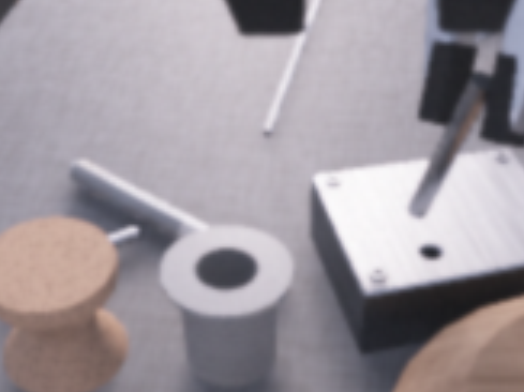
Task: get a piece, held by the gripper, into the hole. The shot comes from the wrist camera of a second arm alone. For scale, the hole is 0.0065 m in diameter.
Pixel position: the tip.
(417, 210)
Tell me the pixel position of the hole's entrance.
(431, 251)
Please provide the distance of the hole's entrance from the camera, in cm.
26.5 cm
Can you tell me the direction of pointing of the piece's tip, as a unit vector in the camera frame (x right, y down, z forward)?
[-0.27, 0.61, 0.74]
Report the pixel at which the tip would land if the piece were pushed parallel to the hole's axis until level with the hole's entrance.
(414, 238)
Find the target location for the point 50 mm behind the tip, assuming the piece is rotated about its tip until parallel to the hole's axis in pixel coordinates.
(434, 53)
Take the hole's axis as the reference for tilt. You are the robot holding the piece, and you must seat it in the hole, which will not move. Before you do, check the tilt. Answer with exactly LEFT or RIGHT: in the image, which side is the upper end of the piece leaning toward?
RIGHT
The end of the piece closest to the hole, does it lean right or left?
It leans left.
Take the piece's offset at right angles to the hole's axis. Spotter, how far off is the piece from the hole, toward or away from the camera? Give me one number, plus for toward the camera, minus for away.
-5.0 mm
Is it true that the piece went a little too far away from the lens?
Yes
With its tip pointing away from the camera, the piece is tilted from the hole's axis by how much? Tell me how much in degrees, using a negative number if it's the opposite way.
15
